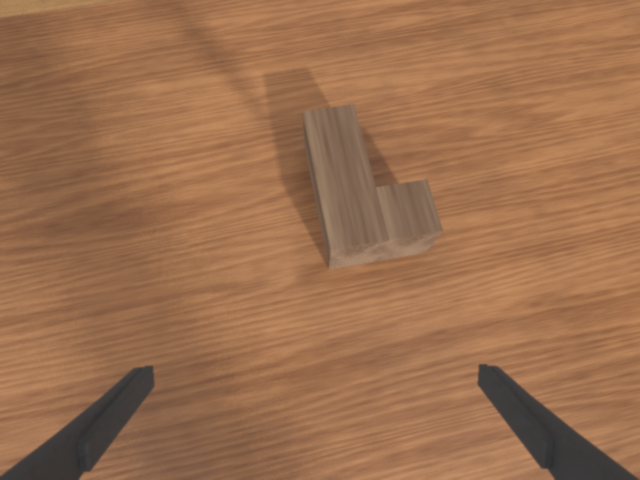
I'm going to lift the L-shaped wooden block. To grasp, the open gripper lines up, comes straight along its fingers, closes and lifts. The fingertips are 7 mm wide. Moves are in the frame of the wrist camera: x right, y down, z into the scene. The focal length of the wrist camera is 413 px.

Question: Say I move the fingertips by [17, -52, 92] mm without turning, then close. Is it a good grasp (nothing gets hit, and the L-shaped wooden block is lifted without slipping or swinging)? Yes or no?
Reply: Yes
